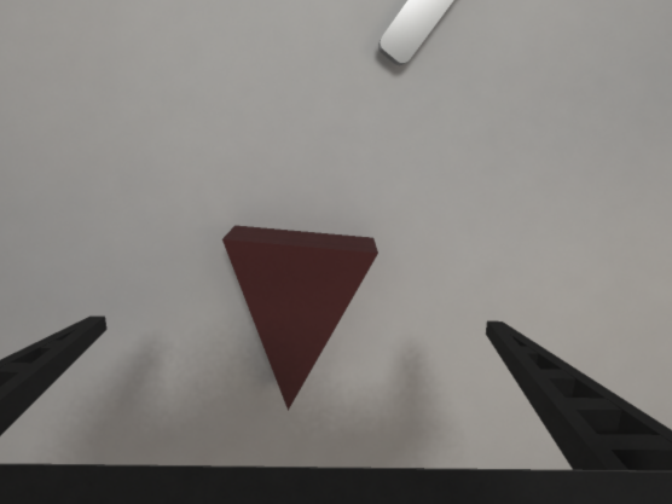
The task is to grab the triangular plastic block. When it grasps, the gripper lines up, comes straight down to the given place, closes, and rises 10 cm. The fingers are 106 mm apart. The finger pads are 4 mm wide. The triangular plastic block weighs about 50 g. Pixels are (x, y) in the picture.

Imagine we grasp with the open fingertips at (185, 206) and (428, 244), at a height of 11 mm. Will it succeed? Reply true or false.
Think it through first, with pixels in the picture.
Way in: clear.
Between the pads: nothing. They close 2 mm to the side of it.
Answer: false
